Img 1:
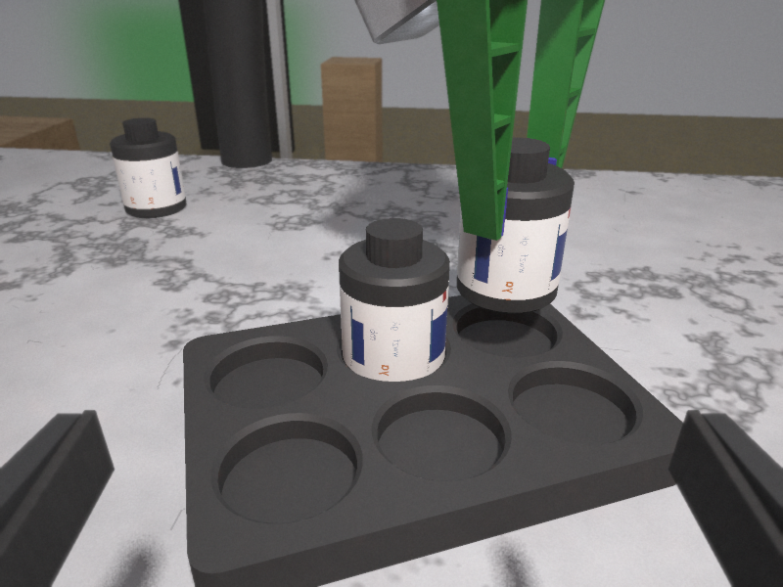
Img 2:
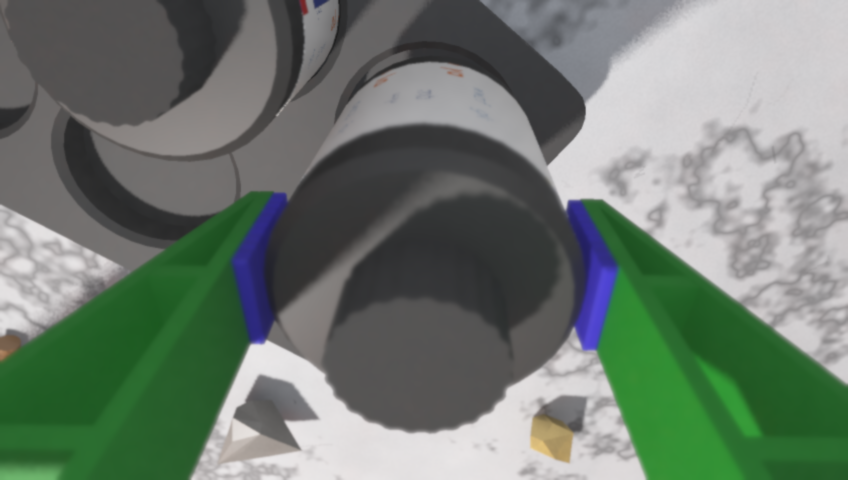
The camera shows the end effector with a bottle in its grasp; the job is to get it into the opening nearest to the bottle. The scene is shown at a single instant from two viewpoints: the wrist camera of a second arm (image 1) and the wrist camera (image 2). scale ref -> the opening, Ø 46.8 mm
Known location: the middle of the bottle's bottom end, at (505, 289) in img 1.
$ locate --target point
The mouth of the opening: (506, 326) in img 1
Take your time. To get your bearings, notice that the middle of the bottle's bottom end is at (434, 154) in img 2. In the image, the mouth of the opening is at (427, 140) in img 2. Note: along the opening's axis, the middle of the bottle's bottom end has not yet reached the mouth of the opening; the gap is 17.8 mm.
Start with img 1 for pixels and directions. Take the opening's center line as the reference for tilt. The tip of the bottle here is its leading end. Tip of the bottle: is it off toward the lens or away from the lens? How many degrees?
Away from the lens, 2°
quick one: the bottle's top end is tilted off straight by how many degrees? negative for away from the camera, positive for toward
+2°
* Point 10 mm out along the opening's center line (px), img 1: (508, 307)
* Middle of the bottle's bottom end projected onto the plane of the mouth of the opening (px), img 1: (502, 322)
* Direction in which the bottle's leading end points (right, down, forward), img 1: [0.01, 0.86, 0.51]
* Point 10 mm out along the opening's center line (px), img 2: (427, 154)
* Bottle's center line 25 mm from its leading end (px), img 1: (511, 240)
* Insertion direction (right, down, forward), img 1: [0.00, 0.88, 0.48]
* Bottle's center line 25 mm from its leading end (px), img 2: (430, 204)
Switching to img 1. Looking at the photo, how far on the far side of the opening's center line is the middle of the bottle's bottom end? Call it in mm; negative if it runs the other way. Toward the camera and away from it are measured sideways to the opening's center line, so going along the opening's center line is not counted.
2.8
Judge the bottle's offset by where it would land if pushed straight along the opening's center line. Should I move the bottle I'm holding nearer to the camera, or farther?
I should move it nearer.
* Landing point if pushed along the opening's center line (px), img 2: (434, 129)
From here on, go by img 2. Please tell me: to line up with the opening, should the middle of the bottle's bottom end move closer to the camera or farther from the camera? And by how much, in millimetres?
3.2 mm farther
